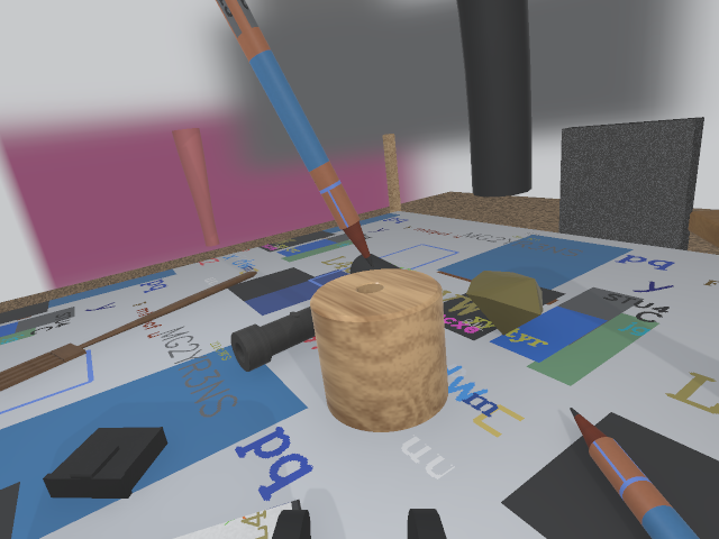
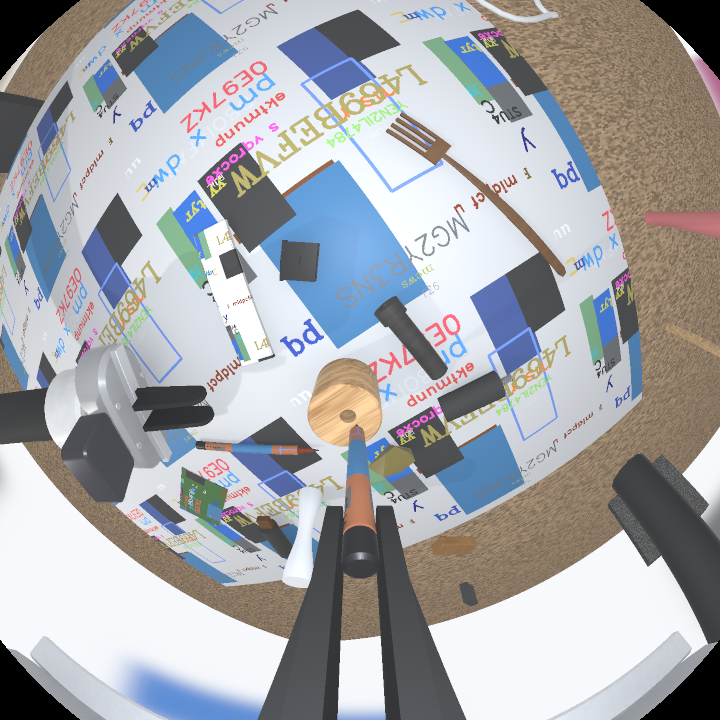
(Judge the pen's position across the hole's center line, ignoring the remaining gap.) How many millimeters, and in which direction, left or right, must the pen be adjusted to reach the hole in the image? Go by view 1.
1.9 mm, left
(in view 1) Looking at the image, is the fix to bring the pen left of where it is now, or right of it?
The fix is to bring it left.
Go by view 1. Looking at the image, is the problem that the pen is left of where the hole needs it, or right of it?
It's right of it.
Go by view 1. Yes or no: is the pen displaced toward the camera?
No
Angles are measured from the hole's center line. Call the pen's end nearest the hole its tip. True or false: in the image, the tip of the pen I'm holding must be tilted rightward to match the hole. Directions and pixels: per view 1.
False
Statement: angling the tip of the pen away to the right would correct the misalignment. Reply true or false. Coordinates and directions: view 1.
false
